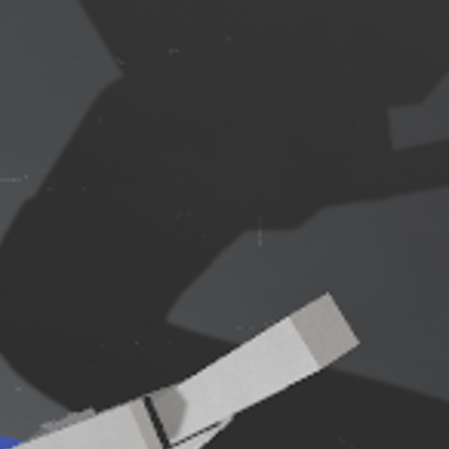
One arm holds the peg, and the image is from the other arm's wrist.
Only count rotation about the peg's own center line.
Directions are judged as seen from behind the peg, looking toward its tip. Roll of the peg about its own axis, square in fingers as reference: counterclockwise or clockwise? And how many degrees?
8° clockwise
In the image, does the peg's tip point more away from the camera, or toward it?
Toward
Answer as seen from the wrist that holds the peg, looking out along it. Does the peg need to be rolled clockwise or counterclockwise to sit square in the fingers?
Counterclockwise
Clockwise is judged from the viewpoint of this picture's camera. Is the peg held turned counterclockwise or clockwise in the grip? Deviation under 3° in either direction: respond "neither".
Counterclockwise
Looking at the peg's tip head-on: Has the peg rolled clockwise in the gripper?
No
